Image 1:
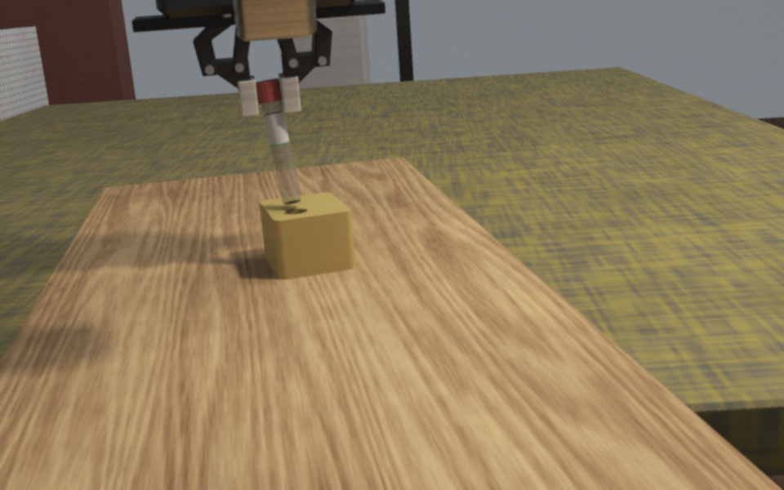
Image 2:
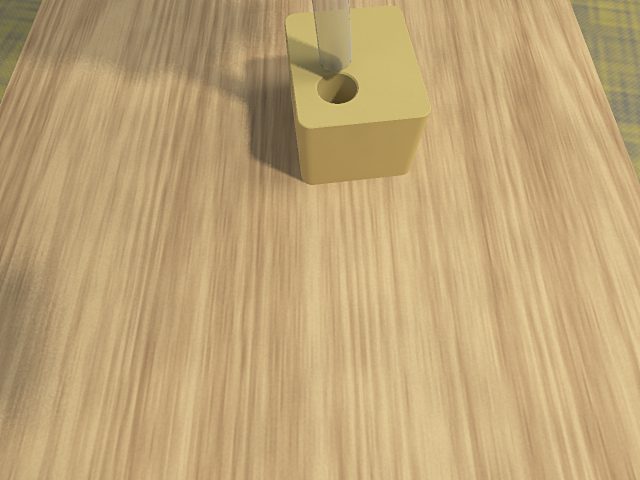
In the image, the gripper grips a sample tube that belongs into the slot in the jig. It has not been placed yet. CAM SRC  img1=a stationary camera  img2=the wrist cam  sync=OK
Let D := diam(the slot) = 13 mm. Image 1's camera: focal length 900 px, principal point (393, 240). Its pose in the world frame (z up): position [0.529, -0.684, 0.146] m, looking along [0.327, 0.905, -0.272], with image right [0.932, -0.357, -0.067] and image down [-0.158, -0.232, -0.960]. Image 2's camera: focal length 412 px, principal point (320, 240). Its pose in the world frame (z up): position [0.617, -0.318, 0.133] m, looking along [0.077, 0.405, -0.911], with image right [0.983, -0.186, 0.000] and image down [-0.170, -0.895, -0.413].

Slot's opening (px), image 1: (294, 211)
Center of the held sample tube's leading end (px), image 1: (292, 202)
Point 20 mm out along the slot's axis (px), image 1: (291, 174)
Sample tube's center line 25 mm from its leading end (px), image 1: (282, 157)
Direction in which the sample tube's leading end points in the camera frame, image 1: [0.18, 0.95, 0.25]
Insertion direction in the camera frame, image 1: [0.07, 0.96, 0.27]
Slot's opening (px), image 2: (337, 87)
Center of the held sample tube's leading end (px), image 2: (336, 61)
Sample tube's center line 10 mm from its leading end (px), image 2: (333, 33)
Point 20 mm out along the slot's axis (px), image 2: (339, 32)
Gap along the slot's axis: 3.3 mm
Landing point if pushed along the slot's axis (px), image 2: (335, 69)
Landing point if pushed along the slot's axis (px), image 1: (293, 208)
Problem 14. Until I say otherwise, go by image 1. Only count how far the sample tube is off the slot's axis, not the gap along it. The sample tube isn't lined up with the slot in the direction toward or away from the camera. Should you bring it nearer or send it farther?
Nearer
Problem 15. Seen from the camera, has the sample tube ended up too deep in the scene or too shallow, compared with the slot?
Too deep
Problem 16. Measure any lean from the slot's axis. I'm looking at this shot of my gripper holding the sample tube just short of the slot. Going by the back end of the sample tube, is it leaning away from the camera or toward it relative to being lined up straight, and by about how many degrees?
Away from the camera, 2°
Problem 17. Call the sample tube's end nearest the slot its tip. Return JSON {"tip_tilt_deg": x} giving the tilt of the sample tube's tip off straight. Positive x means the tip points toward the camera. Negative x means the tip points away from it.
{"tip_tilt_deg": 2}
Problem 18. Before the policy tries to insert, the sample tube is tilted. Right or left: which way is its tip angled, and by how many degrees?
Right, 6 degrees
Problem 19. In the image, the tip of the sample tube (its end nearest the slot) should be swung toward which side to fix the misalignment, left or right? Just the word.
left
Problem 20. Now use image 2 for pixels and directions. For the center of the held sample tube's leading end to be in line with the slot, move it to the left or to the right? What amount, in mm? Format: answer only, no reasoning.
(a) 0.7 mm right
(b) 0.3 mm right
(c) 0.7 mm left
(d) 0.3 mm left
a
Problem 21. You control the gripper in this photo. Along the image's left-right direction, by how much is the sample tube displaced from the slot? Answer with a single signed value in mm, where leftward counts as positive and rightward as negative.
+0.7 mm
